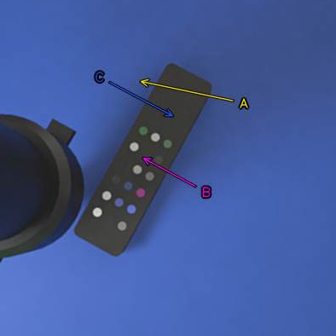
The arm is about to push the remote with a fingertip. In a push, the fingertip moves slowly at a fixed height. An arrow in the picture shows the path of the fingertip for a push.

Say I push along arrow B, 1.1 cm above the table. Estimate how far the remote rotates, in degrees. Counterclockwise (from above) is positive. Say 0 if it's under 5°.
0
